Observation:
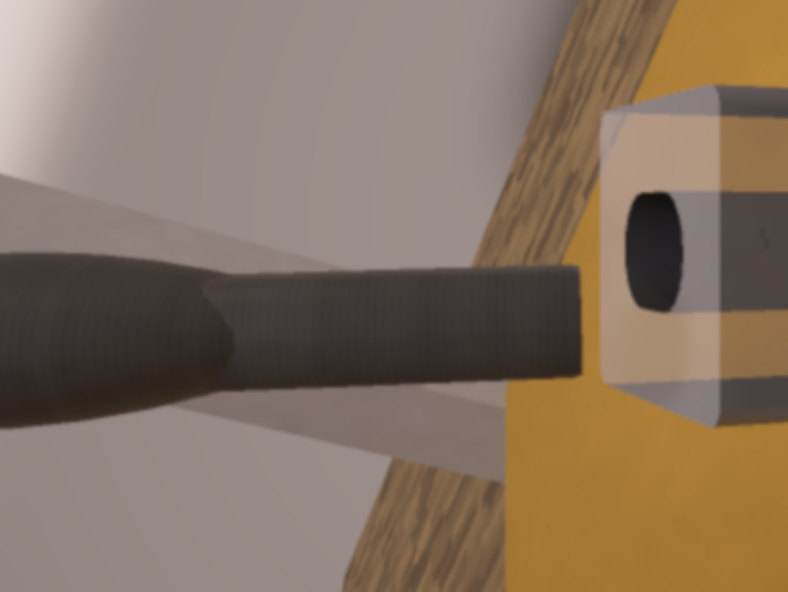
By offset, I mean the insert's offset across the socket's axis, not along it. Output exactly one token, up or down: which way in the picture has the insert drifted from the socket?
down
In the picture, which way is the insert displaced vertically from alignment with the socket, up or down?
Down
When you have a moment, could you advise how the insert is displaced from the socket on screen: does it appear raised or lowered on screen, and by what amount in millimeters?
Lowered, 4 mm
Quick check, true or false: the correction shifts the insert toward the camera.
False
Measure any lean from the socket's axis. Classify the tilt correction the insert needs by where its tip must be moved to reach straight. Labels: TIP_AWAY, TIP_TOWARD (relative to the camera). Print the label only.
TIP_AWAY
